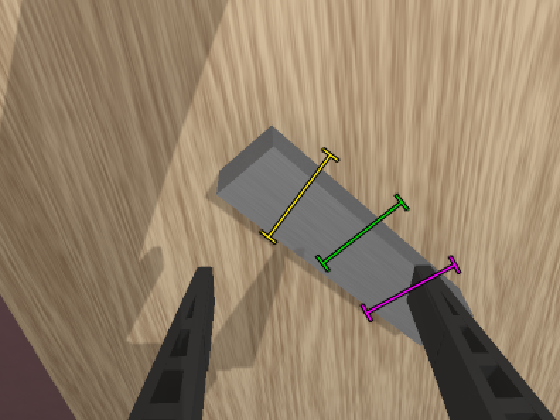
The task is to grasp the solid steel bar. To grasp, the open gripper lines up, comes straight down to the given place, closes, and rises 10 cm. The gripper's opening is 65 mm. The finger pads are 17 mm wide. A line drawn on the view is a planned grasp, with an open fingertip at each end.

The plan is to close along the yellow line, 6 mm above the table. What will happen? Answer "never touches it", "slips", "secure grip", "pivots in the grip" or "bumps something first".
pivots in the grip
